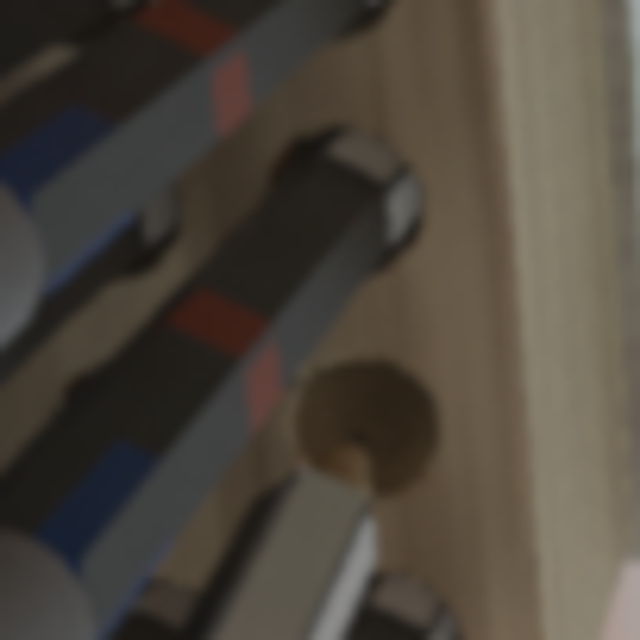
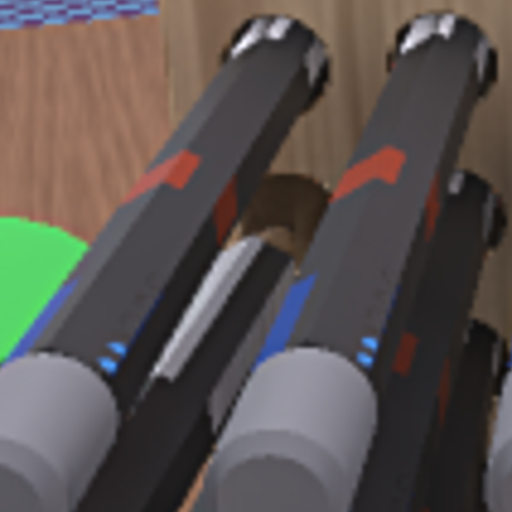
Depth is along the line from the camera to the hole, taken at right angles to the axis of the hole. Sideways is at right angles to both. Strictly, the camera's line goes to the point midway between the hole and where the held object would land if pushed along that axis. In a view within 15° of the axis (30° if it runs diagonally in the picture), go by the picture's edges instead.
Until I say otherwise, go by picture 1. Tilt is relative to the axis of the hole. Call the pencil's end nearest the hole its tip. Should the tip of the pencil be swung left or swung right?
It should be swung right.
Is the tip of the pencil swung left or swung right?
It's swung left.
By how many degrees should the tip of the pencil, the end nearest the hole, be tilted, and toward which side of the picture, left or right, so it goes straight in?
2° to the right
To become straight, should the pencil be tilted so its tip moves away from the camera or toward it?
It should be tilted so its tip moves away from the camera.
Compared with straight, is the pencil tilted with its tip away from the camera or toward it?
It's tilted with its tip toward the camera.
